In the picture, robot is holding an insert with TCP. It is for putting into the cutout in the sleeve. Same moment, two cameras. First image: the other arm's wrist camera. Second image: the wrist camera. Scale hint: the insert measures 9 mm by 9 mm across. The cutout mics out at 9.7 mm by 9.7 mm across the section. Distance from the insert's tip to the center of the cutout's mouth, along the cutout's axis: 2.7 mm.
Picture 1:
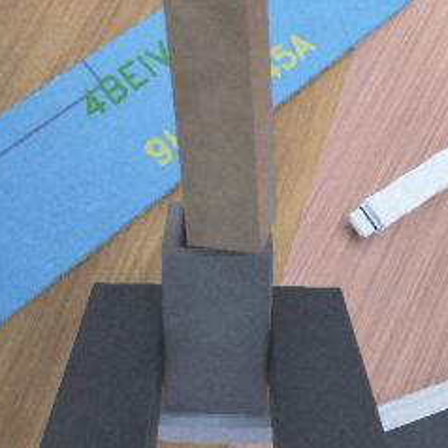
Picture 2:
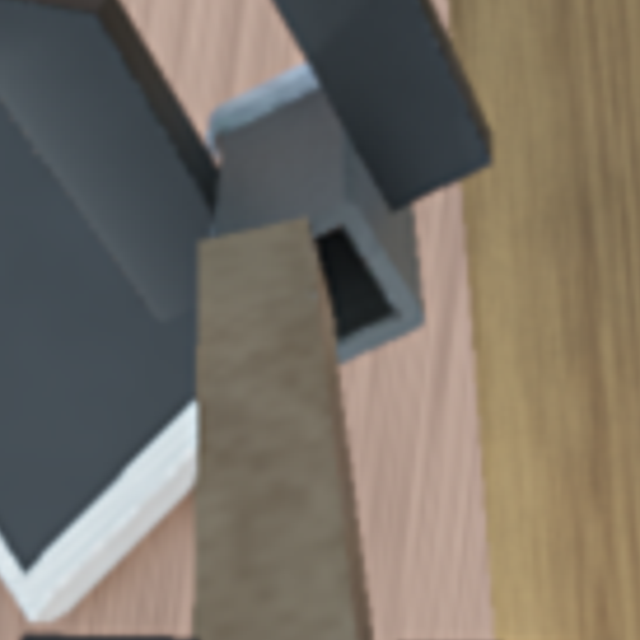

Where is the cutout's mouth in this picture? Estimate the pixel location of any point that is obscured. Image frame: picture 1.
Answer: (217, 227)
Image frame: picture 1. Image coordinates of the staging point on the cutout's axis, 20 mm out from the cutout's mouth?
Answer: (219, 81)
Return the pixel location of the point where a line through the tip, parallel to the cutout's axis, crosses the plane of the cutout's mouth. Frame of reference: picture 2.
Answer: (266, 260)
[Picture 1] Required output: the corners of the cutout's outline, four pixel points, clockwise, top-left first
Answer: (182, 208), (253, 210), (256, 247), (178, 246)
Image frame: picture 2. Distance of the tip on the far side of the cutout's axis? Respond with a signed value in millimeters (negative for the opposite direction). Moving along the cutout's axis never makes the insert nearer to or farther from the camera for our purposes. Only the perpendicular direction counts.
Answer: -3.4
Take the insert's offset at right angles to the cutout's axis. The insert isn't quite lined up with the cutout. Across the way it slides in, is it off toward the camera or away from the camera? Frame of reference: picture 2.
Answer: toward
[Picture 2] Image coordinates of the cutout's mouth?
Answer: (318, 296)
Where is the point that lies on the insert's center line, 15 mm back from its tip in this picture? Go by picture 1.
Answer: (225, 116)
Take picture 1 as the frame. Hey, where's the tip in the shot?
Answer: (234, 228)
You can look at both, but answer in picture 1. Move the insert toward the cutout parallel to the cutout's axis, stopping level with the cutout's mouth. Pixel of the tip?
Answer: (233, 248)
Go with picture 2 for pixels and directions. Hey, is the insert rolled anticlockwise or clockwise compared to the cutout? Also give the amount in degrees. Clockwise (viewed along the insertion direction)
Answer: Clockwise, 16°
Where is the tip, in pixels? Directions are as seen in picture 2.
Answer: (266, 277)
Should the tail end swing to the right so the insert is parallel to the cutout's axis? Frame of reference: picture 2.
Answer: No
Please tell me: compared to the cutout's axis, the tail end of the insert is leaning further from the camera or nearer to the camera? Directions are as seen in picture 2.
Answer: Nearer
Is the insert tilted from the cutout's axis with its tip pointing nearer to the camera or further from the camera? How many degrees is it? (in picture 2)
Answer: Further, 5°
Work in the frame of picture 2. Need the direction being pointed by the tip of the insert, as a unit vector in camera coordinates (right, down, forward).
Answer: [0.00, -0.38, 0.92]
